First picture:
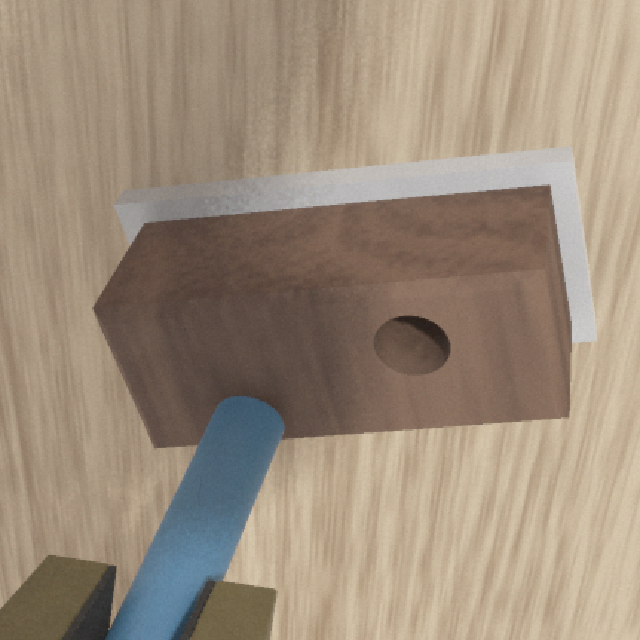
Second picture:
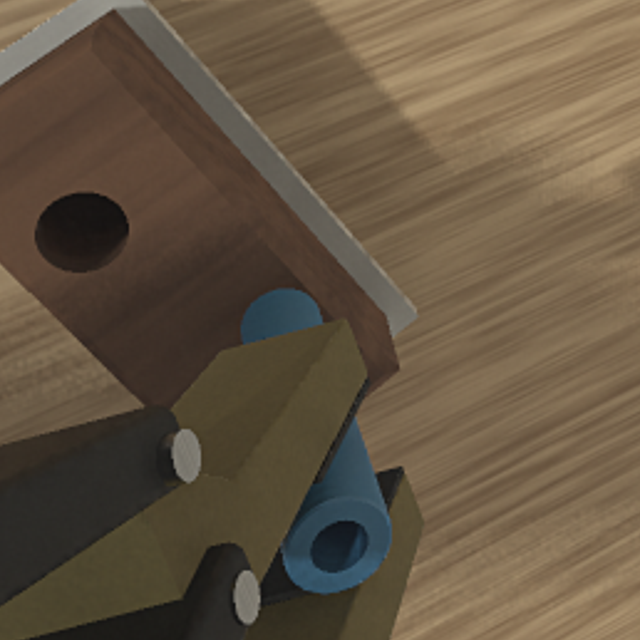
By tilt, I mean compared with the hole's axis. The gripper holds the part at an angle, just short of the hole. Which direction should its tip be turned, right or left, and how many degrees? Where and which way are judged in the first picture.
Left, 3 degrees
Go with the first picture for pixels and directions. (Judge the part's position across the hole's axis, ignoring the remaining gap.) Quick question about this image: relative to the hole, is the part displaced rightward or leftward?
It's displaced leftward.
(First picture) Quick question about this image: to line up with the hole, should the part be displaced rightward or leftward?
It should be displaced rightward.
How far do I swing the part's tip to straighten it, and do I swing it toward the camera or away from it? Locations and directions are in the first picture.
4°, away from the camera
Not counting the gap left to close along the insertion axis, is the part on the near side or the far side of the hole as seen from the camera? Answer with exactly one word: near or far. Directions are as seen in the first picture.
far
